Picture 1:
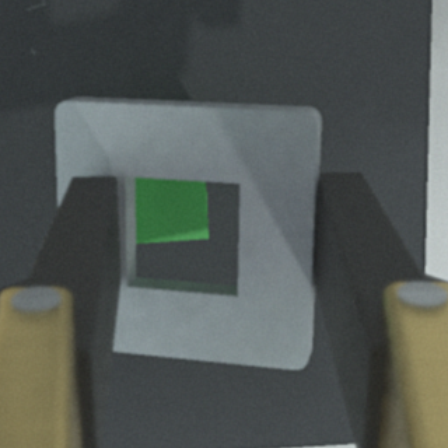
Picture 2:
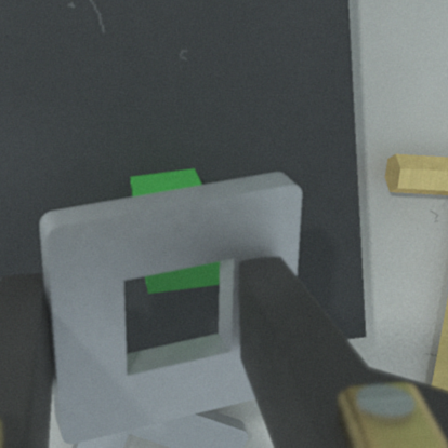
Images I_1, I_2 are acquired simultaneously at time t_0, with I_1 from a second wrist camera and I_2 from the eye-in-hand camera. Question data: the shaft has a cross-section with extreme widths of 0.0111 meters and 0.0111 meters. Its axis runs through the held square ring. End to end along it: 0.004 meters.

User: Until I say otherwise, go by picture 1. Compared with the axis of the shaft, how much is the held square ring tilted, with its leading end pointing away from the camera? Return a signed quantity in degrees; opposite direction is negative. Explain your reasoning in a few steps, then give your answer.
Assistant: Leading end at [189, 228]
10 mm back along its center line: [170, 249]
If it were straight, that would be at [190, 262]
The difference has a component of 11.2 px closer to the camera
At about 7.4 px/mm, that's 11.2 / 7.4 = 1.5 mm
Its tail end leans asin(1.5 / 10) = 9° that way, so its leading end points farther from the camera
Final answer: 9

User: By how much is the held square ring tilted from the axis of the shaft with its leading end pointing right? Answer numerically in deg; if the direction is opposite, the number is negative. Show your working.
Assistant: Leading end at [189, 228]
10 mm back along its center line: [170, 249]
If it were straight, that would be at [190, 262]
The difference has a component of 20.3 px left
At about 8.24 px/mm, that's 20.3 / 8.24 = 2.5 mm
Its tail end leans asin(2.5 / 10) = 14° that way, so its leading end points right
Final answer: 14

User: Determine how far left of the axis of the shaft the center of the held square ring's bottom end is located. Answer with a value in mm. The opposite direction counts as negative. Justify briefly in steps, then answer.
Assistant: Leading end at [189, 228], shaft at [166, 205]
Gap along the axis ≈ 11.1 mm
Pushed straight on, it lands at [189, 194]
Its miss has a component of 22.5 px right
Scale that way ≈ 7.14 px/mm
Offset = 22.5 / 7.14 = 3.2 mm
Final answer: -3.2

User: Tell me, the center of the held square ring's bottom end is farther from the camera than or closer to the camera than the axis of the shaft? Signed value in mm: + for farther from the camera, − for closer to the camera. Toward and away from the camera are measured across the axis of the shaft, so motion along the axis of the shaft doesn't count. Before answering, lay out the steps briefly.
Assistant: Picture 1: leading end at [189, 228], shaft at [166, 205]
Picture 2: leading end at [168, 299], shaft at [181, 254]
Let g be the gap along the axis, d the offset away from picture 1's camera, and s the offset to the right in picture 1
s ≈ 3.2 mm
In picture 1 it looks 2.8 mm out along the axis: 0.4 g + 0.92 d - 0.02 s = 2.8
In picture 2 it looks 5.2 mm out along the axis: 0.41 g - 0.88 d - 0.24 s = 5.2
Solving: g = 11.0 mm, d = -1.7 mm
Final answer: -1.7

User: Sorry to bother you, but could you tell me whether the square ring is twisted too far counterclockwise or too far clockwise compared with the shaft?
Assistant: Clockwise

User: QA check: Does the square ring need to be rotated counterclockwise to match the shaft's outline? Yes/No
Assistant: Yes

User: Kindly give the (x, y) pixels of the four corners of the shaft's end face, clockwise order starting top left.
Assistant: [123, 171], [203, 166], [208, 238], [131, 243]

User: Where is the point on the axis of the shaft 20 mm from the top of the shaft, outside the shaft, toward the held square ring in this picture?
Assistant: [164, 270]

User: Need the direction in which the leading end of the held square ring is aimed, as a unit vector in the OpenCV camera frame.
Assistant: [0.25, -0.27, 0.93]

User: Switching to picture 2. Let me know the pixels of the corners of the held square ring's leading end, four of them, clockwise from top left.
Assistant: [38, 212], [286, 169], [275, 371], [55, 424]

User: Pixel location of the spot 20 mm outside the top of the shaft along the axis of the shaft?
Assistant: [201, 318]

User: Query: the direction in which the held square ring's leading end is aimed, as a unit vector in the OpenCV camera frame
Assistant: [-0.28, -0.36, 0.89]

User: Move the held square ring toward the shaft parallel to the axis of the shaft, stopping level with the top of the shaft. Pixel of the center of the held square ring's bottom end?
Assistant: [160, 265]
